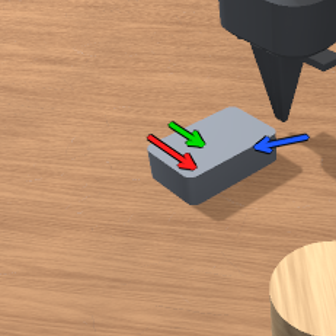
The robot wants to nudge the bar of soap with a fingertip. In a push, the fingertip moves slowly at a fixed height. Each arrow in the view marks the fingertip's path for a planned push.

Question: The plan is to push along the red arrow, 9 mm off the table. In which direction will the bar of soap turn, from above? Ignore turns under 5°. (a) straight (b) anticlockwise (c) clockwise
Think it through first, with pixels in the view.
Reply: The push goes from [150, 137] to [193, 166].
In the view, it goes mostly right.
The center of mass is at [214, 153].
The push's line passes below the center of mass.
Pushing right, below the center of mass, turns it counterclockwise.
Answer: b
